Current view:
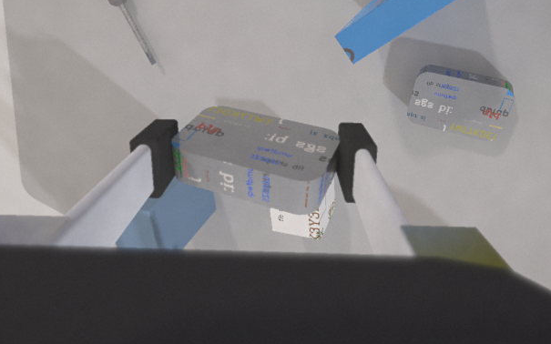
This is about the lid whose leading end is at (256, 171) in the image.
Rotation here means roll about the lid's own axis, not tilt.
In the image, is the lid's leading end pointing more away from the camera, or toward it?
away
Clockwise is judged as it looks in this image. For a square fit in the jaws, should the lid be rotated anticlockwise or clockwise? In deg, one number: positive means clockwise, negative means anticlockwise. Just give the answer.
-20
